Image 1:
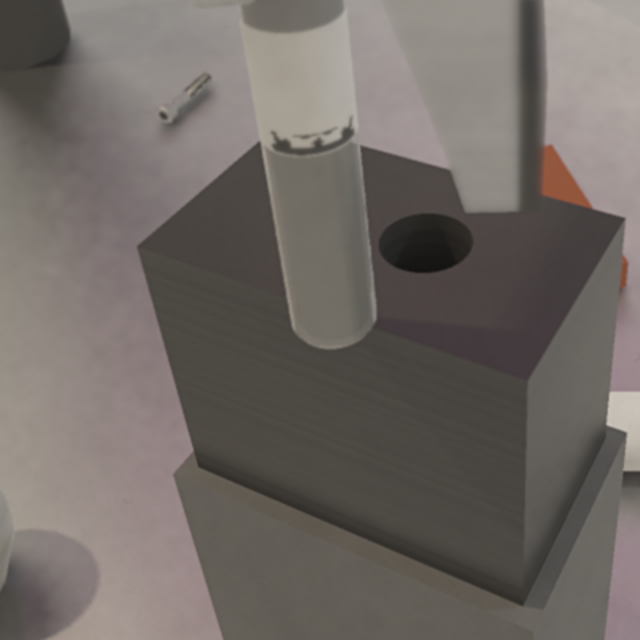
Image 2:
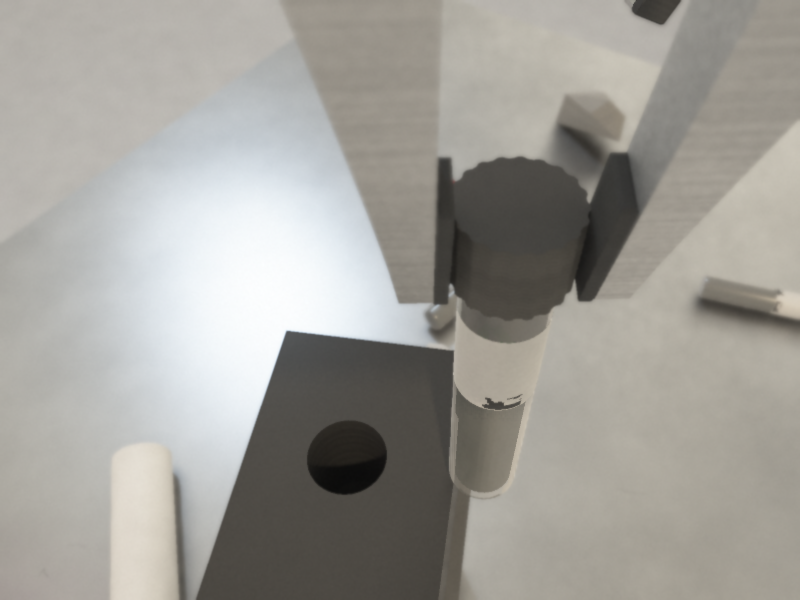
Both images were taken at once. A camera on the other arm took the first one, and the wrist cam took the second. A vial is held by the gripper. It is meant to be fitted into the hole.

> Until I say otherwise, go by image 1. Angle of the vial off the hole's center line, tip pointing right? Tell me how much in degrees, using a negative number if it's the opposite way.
0

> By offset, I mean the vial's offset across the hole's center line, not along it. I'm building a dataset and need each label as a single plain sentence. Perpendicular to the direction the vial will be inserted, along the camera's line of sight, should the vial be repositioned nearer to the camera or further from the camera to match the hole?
It should be repositioned further from the camera.

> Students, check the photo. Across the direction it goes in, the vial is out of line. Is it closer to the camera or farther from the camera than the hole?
Closer

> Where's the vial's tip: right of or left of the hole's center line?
left
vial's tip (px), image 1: [335, 321]
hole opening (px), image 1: [425, 242]
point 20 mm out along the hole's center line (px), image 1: [420, 143]
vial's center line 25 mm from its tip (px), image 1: [316, 184]
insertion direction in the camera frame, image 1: [0.01, 0.79, 0.61]
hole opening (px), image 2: [346, 456]
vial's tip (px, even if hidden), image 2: [481, 469]
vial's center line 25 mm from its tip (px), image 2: [490, 403]
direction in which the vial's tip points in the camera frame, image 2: [0.03, 0.62, 0.79]
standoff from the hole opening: 4 mm
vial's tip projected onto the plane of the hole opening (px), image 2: [480, 479]
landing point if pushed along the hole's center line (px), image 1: [337, 342]
